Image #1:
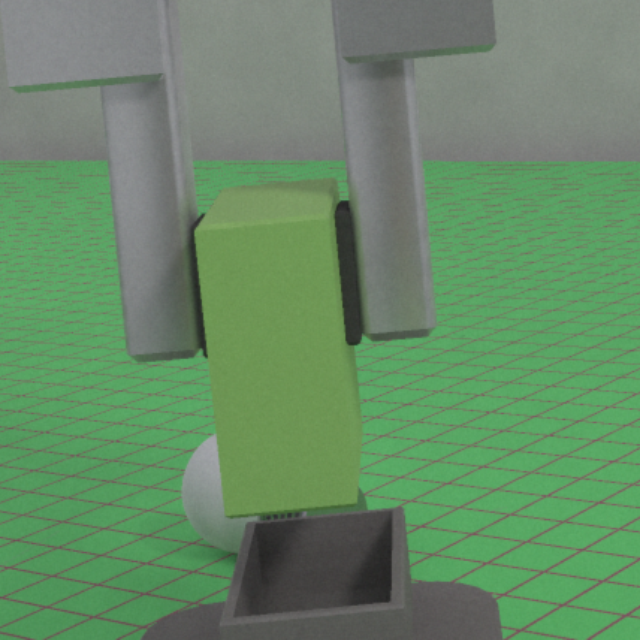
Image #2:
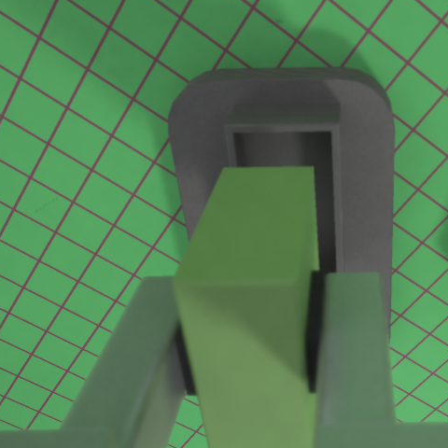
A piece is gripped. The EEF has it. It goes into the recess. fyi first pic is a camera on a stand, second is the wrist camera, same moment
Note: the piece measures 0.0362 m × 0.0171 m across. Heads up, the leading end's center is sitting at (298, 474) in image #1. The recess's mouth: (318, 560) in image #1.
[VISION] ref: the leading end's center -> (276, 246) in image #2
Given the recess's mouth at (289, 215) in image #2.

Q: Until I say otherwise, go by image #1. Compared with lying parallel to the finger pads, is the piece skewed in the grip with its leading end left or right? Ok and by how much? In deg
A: 0°
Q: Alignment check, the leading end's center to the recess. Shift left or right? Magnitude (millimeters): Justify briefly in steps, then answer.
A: Leading end at (298, 474), recess at (318, 560)
Gap along the axis ≈ 12.4 mm
Pushed straight in, it lands at (308, 562)
Its miss has a component of 10.7 px left
Scale that way ≈ 7.24 px/mm
Offset = 10.7 / 7.24 = 1.5 mm
Answer: right, 1.5 mm
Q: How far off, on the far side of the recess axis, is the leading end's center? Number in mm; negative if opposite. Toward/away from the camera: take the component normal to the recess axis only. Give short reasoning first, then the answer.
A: Image #1: leading end at (298, 474), recess at (318, 560)
Image #2: leading end at (276, 246), recess at (289, 215)
Let g be the gap along the axis, d the offset away from image #1's camera, and s the offset to the right in image #1
s ≈ -1.5 mm
In image #1 it looks 11.7 mm out along the axis: 0.95 g + 0.31 d = 11.7
In image #2 it looks 6.7 mm out along the axis: 0.49 g - 0.83 d - 0.27 s = 6.7
Solving: g = 12.4 mm, d = -0.3 mm
Answer: -0.3
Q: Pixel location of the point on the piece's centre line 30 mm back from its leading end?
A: (276, 260)
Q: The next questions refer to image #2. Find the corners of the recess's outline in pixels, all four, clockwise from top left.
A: (232, 132), (331, 131), (337, 286), (252, 287)
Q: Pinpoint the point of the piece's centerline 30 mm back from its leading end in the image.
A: (256, 343)
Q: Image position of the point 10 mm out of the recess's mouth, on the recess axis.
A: (284, 238)
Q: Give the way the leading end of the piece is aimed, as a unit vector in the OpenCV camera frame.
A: [-0.01, -0.52, 0.85]
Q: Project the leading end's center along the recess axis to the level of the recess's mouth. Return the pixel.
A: (282, 217)
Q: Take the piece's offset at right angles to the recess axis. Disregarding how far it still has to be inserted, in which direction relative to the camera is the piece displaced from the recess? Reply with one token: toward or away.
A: away
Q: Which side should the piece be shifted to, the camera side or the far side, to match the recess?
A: The camera side, 0.7 mm.
